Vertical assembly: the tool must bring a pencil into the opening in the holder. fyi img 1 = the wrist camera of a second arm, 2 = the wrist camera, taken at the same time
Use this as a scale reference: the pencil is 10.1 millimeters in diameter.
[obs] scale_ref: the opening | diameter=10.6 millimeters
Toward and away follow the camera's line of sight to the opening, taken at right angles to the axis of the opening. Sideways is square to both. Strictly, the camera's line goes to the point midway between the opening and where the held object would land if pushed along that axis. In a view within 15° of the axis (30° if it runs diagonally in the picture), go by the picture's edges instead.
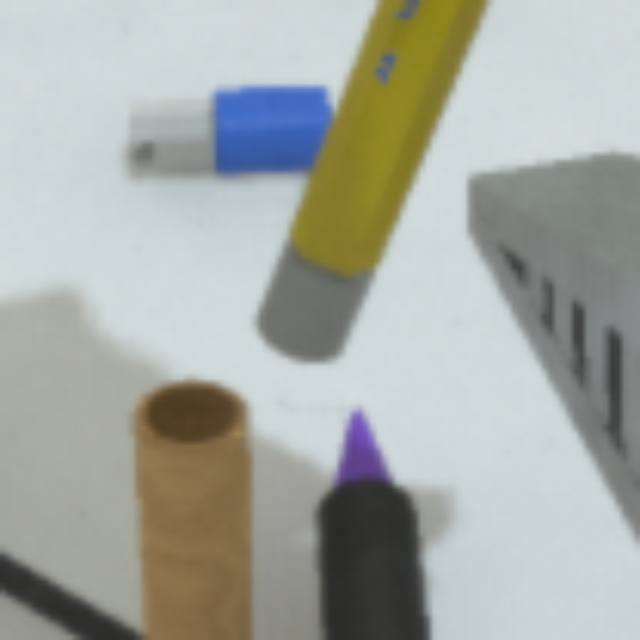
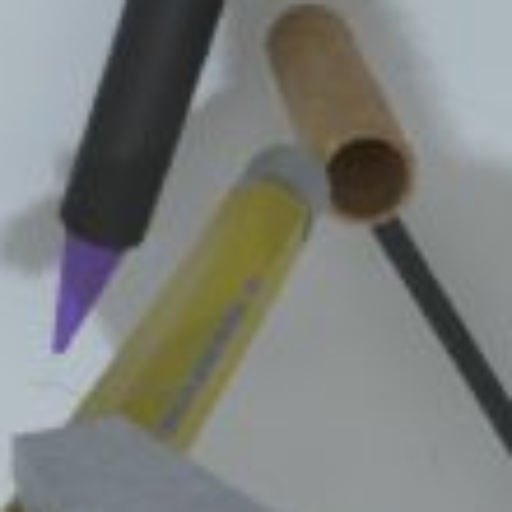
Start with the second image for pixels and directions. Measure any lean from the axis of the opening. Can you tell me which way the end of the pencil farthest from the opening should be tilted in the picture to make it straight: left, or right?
Right

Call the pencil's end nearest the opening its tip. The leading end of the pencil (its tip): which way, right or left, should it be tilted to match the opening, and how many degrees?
Left, 17.6°

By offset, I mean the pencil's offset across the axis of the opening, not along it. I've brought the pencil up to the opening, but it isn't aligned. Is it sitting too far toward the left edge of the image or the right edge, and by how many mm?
The left edge, 8.9 mm

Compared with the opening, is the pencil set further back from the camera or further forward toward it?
Further forward

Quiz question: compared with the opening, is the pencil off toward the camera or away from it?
Toward it
